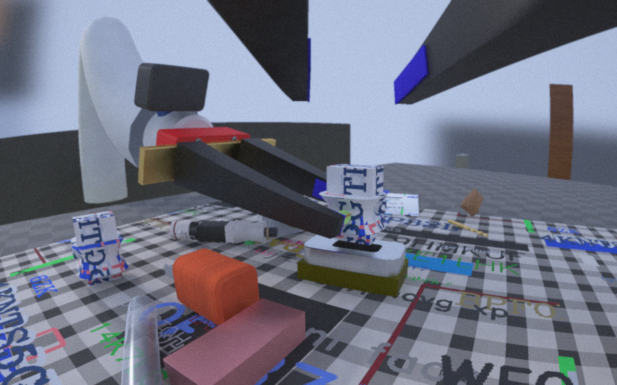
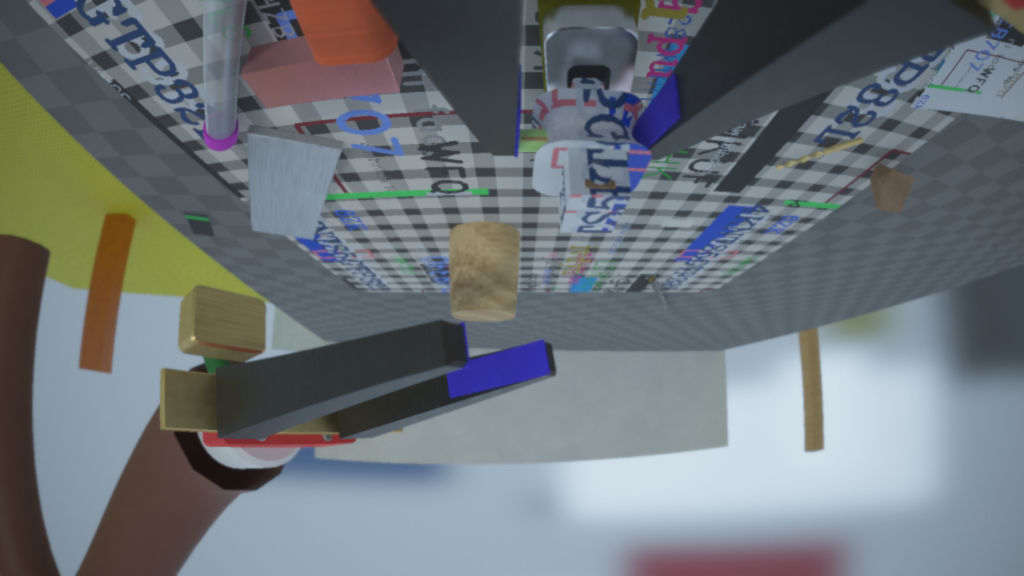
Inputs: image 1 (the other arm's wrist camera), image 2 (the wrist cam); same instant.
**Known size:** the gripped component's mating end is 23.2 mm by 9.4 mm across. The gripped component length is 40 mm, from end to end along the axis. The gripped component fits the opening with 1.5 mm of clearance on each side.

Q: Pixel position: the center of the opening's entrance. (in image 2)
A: (588, 92)
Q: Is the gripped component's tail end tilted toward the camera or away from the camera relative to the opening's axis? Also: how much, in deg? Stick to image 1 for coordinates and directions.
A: 0 degrees
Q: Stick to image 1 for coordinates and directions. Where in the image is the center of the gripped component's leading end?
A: (354, 239)
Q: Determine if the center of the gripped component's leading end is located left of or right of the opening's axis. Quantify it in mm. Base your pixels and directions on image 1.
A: Left, 1.5 mm
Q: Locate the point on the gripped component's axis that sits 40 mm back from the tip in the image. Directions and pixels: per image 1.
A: (355, 167)
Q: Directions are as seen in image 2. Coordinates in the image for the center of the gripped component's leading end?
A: (583, 100)
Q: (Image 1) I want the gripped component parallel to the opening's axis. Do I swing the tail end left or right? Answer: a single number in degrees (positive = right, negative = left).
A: 0
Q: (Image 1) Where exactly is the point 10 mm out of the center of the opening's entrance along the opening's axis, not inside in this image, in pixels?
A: (357, 228)
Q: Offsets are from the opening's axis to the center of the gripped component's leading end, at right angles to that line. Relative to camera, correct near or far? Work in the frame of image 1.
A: Far
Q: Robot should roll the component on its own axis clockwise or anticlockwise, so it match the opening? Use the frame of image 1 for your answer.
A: anticlockwise
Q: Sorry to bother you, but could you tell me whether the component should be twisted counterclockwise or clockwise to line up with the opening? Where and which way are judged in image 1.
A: Counterclockwise
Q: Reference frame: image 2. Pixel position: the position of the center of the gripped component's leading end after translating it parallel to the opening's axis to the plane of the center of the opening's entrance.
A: (582, 90)
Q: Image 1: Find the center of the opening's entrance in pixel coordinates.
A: (357, 245)
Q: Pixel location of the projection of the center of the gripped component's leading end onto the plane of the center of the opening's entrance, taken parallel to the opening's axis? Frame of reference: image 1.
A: (354, 246)
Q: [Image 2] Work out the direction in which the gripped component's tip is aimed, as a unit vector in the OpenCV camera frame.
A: [0.00, -0.97, 0.26]
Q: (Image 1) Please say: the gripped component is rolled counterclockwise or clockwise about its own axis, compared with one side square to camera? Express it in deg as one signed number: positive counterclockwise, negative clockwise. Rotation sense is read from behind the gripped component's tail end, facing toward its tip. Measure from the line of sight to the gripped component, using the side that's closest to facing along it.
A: -25
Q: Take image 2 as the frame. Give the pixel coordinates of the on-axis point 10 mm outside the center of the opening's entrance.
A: (590, 117)
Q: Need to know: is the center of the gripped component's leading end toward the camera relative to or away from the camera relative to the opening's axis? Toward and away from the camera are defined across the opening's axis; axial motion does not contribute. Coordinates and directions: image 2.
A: Toward
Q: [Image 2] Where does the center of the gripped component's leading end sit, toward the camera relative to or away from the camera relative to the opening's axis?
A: Toward
